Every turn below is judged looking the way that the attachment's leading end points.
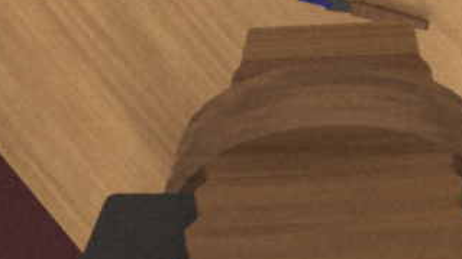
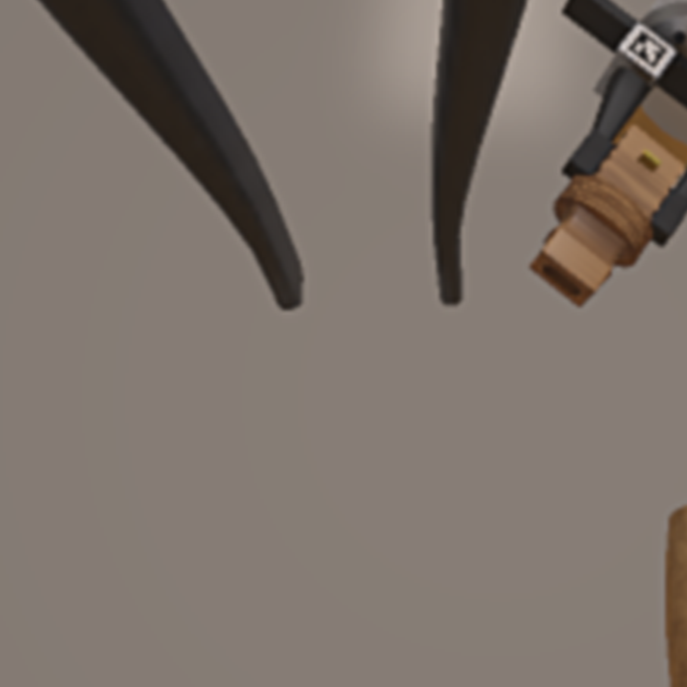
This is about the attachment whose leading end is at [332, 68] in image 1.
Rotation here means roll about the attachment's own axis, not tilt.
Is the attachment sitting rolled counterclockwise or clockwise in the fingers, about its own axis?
Counterclockwise
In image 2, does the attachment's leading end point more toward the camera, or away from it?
Toward
